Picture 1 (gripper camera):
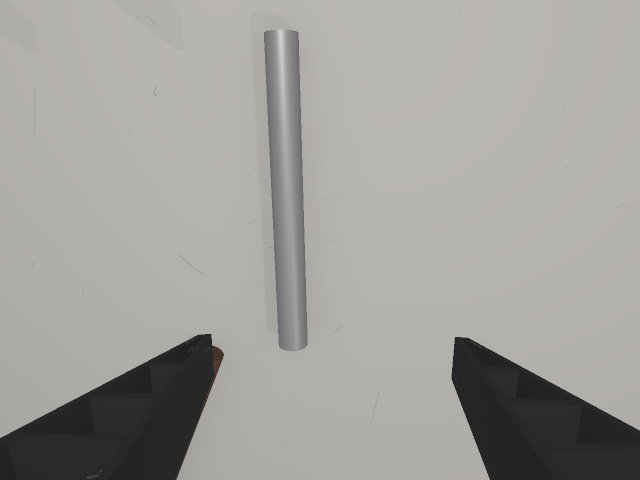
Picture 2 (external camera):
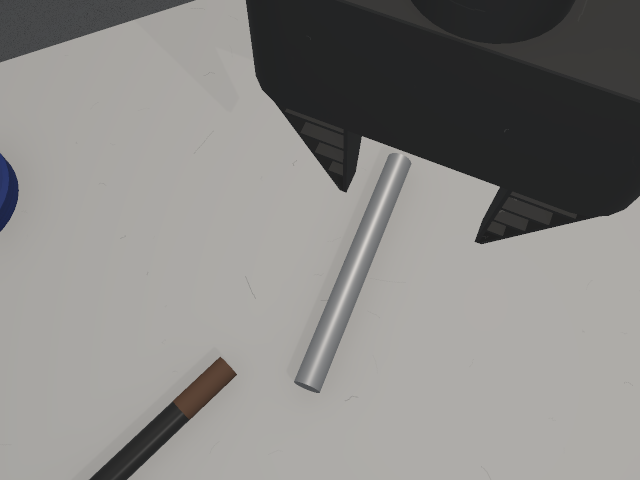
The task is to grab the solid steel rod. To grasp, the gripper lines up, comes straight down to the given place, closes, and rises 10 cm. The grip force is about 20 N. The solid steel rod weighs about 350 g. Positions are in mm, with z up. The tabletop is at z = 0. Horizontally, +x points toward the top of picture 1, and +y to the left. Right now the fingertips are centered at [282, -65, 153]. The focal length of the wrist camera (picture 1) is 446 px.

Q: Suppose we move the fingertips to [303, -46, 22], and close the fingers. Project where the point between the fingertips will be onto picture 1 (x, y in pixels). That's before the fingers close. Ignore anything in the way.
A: [298, 196]

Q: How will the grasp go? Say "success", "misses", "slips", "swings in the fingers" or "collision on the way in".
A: misses

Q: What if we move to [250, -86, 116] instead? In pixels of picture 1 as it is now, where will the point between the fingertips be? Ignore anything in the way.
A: [390, 384]
